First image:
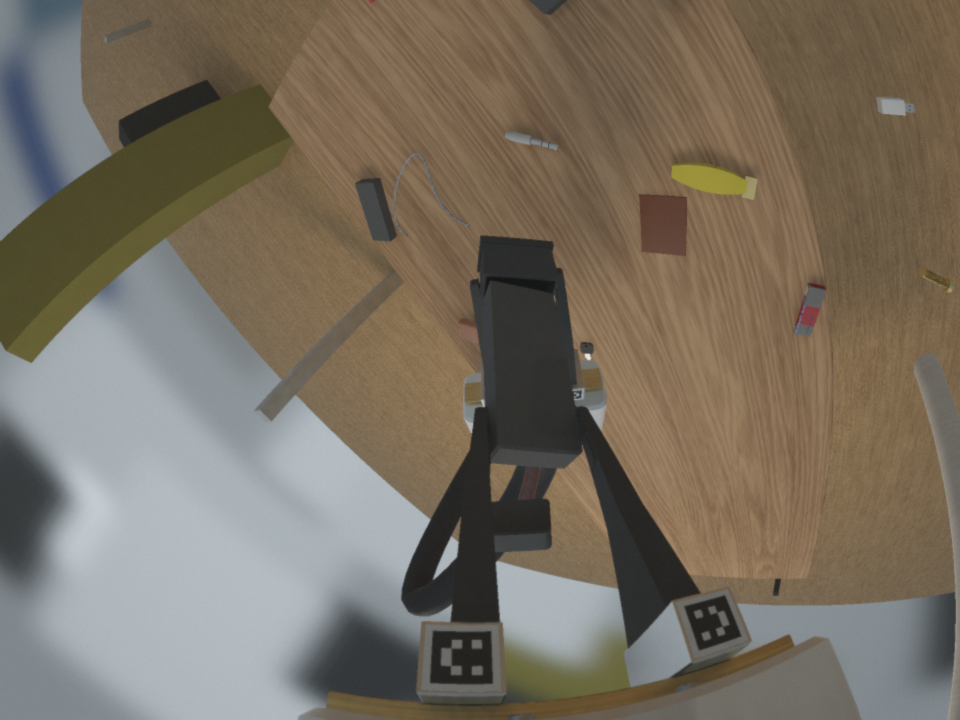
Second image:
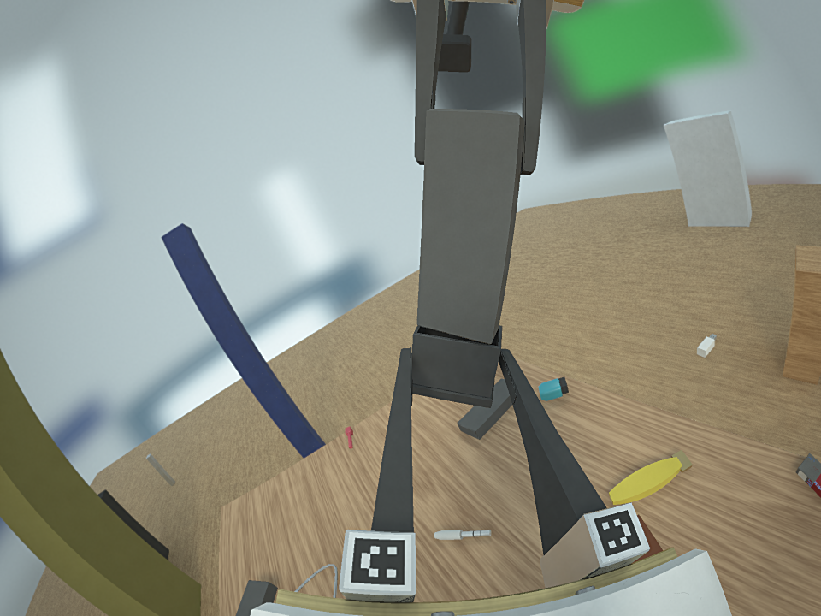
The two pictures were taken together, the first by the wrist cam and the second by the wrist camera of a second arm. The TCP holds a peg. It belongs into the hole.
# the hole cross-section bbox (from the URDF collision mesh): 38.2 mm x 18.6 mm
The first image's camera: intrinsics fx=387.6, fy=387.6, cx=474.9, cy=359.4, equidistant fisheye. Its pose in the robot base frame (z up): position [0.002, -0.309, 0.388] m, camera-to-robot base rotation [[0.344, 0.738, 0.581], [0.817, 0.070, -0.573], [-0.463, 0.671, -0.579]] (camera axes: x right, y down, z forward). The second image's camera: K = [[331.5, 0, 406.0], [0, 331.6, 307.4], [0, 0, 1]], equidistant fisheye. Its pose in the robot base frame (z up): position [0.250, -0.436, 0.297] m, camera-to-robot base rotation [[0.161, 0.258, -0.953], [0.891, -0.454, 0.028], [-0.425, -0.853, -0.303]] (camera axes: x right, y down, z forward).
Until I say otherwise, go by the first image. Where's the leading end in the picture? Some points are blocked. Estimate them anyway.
(517, 296)

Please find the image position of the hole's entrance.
(519, 291)

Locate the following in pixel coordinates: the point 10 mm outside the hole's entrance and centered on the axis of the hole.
(520, 303)

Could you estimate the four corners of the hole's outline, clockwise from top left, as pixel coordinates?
(486, 276), (556, 281), (549, 305), (483, 301)

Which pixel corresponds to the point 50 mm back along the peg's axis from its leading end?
(525, 368)

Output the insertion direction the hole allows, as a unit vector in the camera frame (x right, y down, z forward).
[0.00, -0.78, 0.63]

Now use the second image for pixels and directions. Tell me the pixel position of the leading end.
(458, 328)

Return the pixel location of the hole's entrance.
(459, 329)

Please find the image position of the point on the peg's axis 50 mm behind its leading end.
(469, 224)

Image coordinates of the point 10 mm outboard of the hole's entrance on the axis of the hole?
(462, 311)

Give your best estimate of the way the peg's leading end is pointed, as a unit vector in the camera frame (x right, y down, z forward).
[-0.03, 0.89, 0.46]

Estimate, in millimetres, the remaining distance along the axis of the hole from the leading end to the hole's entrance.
2 mm

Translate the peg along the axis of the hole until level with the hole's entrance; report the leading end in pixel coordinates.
(457, 331)

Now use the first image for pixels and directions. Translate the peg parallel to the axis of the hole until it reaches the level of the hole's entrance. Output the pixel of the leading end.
(517, 294)

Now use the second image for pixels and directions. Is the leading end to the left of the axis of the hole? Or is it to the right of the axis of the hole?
left

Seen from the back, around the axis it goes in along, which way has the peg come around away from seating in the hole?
Clockwise

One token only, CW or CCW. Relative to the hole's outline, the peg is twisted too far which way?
CW

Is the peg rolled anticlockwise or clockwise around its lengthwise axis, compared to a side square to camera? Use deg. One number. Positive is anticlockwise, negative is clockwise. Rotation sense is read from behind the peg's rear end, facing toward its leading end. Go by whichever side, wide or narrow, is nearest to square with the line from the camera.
-14.5

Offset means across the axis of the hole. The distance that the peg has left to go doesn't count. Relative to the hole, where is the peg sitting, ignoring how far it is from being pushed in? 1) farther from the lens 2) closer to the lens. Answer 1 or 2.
2

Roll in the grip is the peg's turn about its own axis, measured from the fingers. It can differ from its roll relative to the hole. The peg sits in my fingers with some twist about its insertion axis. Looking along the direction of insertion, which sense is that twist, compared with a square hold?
Clockwise
